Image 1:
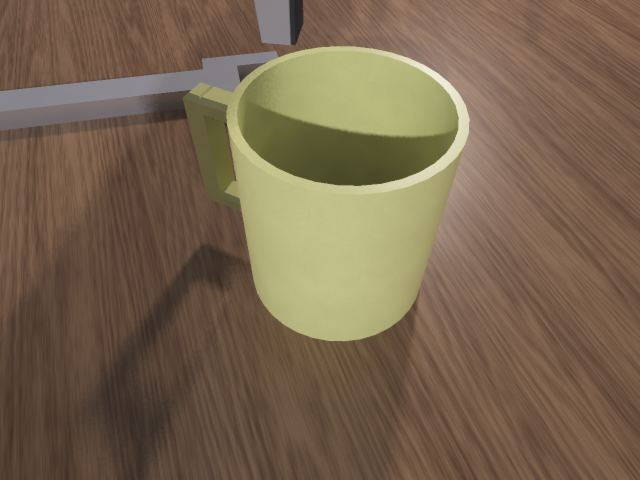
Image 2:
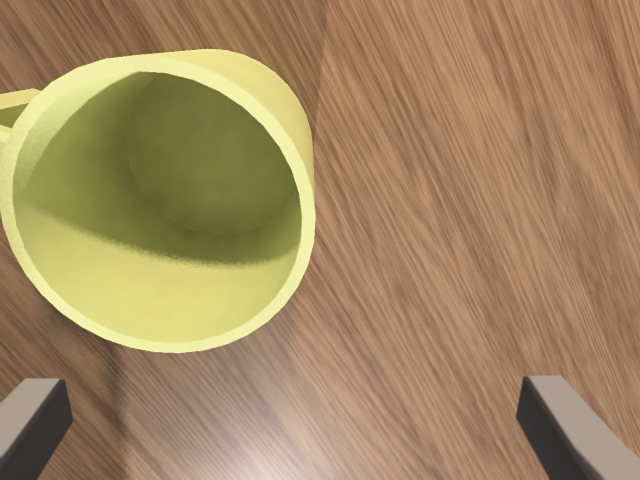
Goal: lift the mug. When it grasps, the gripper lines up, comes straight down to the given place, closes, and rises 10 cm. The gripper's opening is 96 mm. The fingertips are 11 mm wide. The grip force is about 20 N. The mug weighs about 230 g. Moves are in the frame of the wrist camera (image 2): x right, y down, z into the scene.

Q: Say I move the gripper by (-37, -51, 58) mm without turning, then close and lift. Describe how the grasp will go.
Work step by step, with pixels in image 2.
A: Open fingertips: (45, 187) and (339, 188)
Their height above the table: 57 mm
Way in: clear.
The fingers overlap it by 34 mm from their tips.
Width at the pads: 82 mm
Once gripped, the pads press on it head-on.
Weight: about 230 g
Center of mass: (183, 167), 5 mm horizontally from the middle of where it's gripped
The pads can hold that.
Answer: It's held firmly, and lifts cleanly.
